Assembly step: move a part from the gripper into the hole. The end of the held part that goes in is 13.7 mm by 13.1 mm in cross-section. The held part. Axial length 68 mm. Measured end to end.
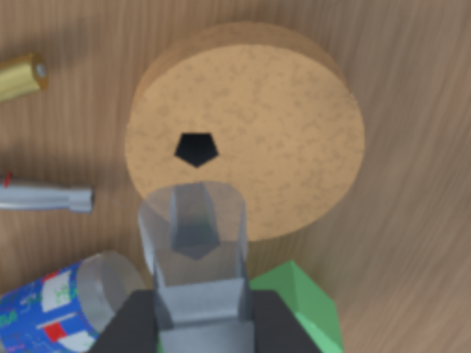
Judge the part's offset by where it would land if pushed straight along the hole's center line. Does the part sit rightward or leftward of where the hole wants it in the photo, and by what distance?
Leftward, 2 mm

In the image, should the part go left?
No

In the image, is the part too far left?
Yes

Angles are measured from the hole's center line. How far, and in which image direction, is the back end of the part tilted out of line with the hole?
5° to the right

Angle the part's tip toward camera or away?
toward

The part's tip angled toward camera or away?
away
